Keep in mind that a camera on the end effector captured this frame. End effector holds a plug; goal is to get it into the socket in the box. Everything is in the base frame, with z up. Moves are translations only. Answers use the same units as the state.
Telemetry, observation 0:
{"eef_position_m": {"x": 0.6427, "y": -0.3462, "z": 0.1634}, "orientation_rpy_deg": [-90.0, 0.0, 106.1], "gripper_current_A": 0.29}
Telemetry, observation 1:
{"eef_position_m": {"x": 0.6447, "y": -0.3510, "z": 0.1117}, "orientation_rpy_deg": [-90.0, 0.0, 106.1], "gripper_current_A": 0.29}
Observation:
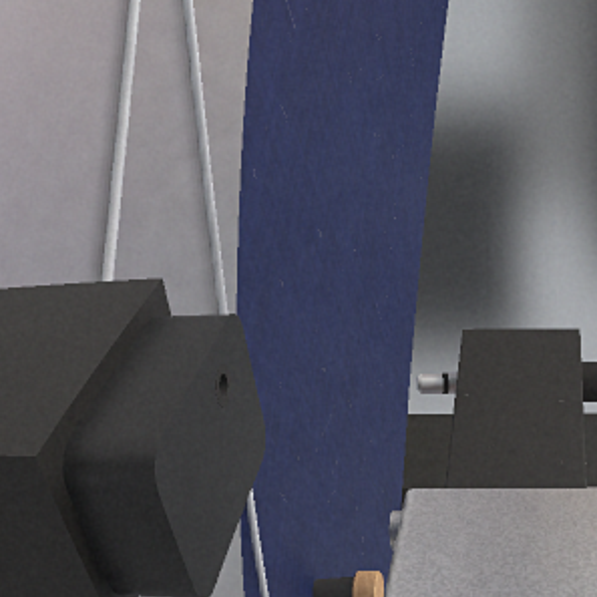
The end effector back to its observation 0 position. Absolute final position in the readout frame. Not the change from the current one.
{"x": 0.6427, "y": -0.3462, "z": 0.1634}

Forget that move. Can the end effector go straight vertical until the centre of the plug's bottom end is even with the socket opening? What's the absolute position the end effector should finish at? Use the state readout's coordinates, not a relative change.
{"x": 0.6447, "y": -0.3510, "z": 0.0765}
